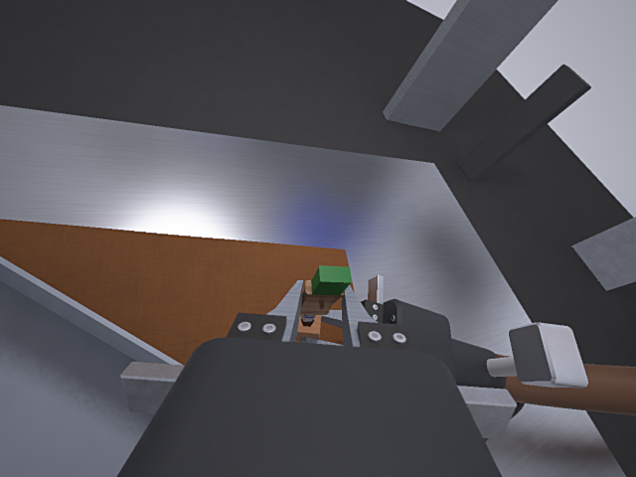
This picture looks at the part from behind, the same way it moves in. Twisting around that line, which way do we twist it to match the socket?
Clockwise.
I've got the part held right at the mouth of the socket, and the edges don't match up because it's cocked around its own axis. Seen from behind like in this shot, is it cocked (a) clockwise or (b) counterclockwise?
b
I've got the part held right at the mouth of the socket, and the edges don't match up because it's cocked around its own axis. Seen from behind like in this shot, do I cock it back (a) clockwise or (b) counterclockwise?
a
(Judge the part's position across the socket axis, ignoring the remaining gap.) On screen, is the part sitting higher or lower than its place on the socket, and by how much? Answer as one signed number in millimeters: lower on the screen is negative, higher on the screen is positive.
-2.7 mm
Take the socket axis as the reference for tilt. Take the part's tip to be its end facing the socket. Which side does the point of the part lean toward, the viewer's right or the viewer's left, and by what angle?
The viewer's left, 13°
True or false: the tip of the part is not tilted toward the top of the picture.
True
